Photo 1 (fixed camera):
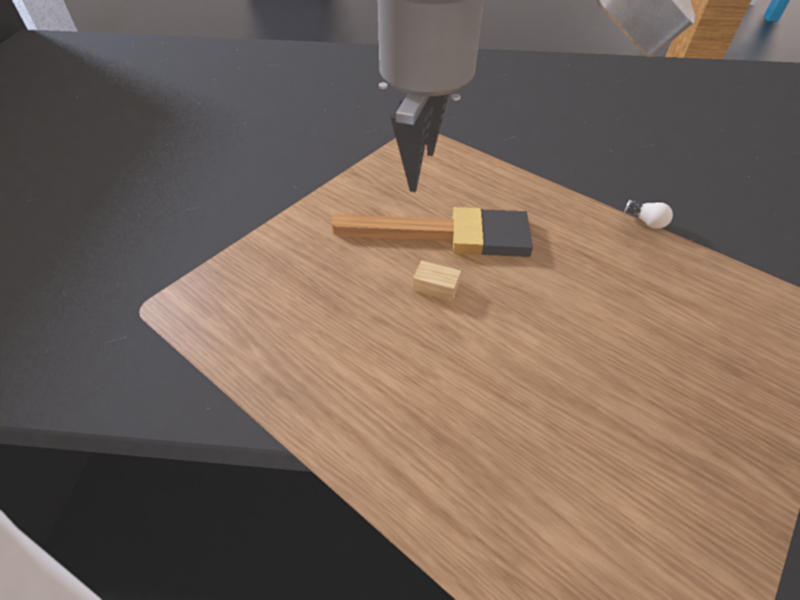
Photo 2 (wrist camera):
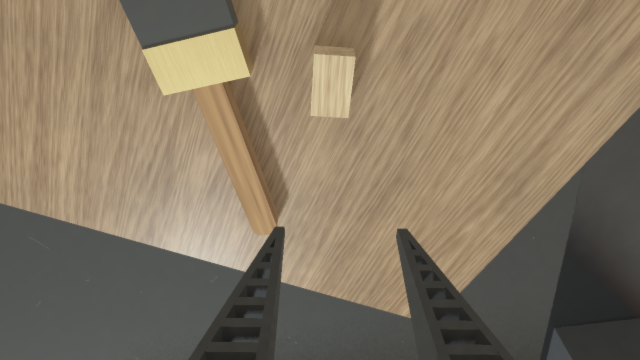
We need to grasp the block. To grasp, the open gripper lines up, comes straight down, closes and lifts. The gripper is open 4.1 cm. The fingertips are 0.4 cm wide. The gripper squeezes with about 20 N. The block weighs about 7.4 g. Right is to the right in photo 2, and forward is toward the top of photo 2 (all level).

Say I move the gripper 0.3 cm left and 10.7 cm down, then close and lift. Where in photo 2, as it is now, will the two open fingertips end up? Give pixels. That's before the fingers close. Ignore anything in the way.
(293, 109) and (362, 110)

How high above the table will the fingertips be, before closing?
0.8 cm

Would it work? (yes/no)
yes
